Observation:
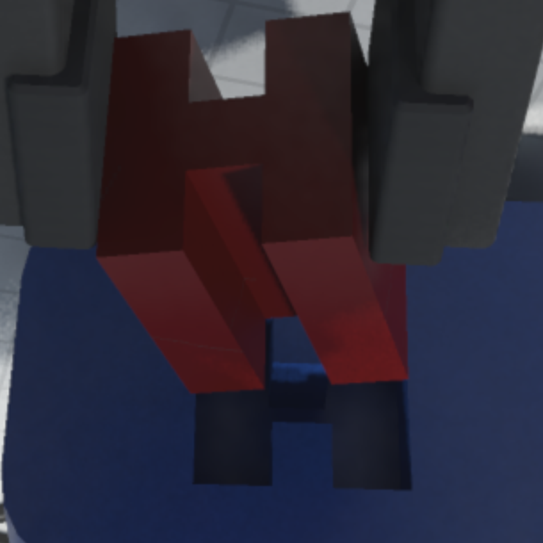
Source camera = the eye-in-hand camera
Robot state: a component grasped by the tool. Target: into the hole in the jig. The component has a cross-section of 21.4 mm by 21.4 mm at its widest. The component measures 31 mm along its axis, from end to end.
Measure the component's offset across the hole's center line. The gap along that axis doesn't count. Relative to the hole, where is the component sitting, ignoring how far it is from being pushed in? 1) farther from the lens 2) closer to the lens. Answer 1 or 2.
1

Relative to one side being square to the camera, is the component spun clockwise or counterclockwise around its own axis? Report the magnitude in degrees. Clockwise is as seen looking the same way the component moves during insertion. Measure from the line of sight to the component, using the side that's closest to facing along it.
clockwise, 23°

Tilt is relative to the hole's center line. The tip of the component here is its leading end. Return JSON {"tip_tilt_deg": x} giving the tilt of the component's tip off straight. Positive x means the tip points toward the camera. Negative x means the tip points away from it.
{"tip_tilt_deg": -11}

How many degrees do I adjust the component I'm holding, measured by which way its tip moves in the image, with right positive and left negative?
-14°

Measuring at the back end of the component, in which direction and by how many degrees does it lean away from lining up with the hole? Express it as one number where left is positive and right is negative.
+14°

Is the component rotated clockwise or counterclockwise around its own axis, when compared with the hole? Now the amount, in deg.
clockwise, 1°

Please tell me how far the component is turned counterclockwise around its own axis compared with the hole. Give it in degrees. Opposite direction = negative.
-1

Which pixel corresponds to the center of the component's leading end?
(298, 285)

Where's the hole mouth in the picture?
(301, 392)

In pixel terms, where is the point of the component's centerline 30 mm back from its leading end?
(228, 139)

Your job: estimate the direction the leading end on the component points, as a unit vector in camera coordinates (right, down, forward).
[0.24, 0.44, 0.87]

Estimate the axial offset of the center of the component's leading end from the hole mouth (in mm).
13.1 mm

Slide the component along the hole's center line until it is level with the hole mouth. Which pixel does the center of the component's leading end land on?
(291, 356)

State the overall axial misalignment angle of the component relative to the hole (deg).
18°
